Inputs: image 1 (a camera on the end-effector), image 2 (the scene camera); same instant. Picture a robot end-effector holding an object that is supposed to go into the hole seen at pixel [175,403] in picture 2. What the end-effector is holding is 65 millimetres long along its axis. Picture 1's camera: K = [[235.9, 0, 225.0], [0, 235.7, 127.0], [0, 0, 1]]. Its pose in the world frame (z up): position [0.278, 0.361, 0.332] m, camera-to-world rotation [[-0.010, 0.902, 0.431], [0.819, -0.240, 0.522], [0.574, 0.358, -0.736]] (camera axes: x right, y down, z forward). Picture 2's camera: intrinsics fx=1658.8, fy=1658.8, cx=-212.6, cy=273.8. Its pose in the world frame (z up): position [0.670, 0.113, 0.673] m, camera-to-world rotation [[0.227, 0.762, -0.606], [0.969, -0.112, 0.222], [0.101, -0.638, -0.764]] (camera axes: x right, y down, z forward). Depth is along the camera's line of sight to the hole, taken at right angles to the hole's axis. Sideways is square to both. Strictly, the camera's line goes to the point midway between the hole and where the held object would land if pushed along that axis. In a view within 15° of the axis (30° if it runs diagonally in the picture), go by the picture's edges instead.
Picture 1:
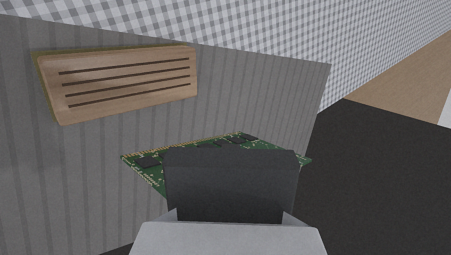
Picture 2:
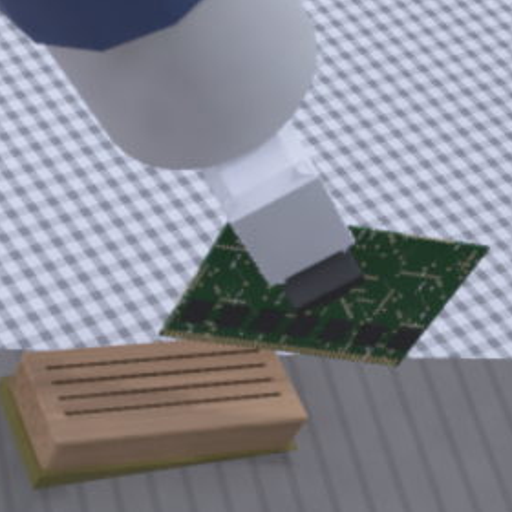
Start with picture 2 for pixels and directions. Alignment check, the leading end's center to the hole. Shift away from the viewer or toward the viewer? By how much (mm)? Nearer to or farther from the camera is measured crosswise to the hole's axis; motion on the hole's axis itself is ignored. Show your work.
Picture 2: leading end at (279, 350), hole at (175, 403)
Picture 1: leading end at (192, 141), hole at (138, 93)
Let g be the gap along the axis, d the offset away from picture 2's camera, and s the offset to the right in picture 2
s ≈ 22.6 mm
In picture 2 it looks 36.8 mm out along the axis: 0.68 g + 0.73 d - 0.02 s = 36.8
In picture 1 it looks 9.0 mm across the axis (down is positive): -1.0 d + 0.08 s = 9.0
Solving: g = 62.5 mm, d = -7.2 mm
=> 7.2 mm away

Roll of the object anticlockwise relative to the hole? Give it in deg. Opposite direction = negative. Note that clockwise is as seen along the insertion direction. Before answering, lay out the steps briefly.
Across its leading end, its midline runs from (165, 335) to (390, 364)
Matched to the hole, that would run from (172, 353) to (381, 347)
So it's rolled about 10° clockwise
=> -10

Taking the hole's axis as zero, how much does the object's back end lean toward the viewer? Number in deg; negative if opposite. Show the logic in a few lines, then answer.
If it were straight, the object would be seen about 46° from end-on
It's seen about 52° from end-on
Its back end leans 52 - 46 = 6° away from the viewer, so its leading end points toward the viewer
=> -6

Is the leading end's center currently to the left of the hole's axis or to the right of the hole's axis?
Right

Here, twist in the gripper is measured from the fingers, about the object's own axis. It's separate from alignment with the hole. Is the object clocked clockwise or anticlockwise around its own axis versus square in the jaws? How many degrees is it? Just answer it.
10° clockwise
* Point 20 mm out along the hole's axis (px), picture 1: (148, 99)
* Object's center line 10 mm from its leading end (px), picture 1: (201, 146)
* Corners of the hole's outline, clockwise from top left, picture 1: (71, 104), (188, 83), (188, 85), (72, 107)
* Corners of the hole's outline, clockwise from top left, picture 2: (68, 411), (275, 392), (277, 396), (70, 415)
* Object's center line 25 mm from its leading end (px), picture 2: (311, 305)
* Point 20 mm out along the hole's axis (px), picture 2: (193, 374)
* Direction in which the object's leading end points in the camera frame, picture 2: [-0.25, 0.68, 0.69]
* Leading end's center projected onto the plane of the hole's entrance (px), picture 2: (217, 445)
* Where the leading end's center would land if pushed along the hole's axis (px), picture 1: (153, 114)

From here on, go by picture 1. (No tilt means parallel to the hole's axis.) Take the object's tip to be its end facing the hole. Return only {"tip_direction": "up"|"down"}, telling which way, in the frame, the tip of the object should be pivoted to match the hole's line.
{"tip_direction": "up"}

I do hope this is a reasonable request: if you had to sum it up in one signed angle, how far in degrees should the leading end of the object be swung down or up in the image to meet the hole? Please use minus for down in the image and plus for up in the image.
+2°
